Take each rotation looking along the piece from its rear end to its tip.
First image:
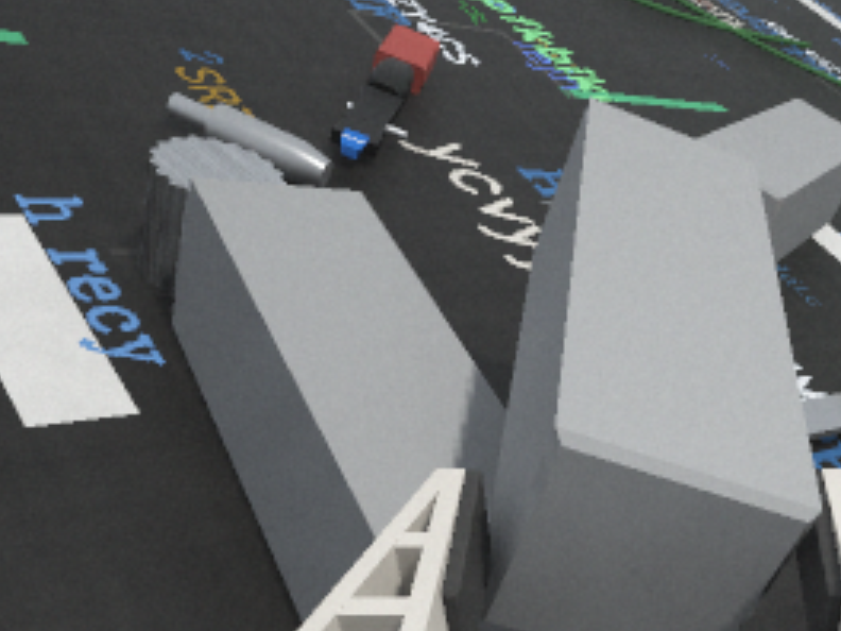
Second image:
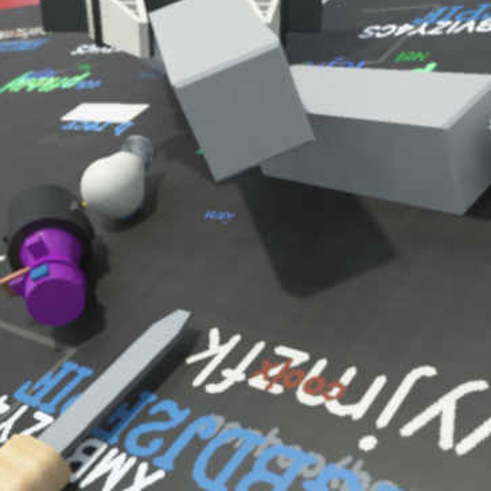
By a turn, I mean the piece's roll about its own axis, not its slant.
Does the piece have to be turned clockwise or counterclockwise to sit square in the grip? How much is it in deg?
Counterclockwise, 22°
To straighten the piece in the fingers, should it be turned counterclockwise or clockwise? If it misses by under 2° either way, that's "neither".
Counterclockwise
